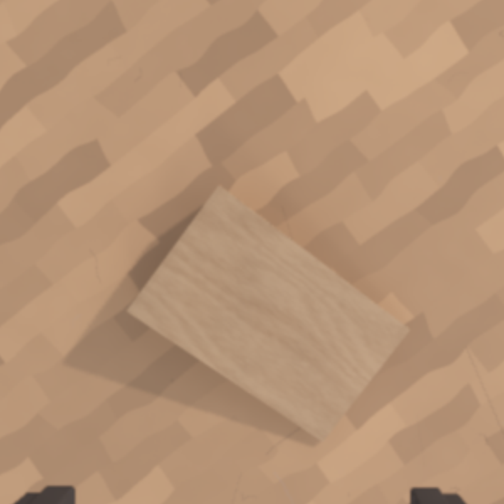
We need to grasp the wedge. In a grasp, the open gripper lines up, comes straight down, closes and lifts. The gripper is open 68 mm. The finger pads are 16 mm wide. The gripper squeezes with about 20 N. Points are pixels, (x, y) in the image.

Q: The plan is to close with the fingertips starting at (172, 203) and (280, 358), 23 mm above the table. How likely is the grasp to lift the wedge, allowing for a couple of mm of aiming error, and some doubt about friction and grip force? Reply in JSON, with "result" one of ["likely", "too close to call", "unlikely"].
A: {"result": "unlikely"}
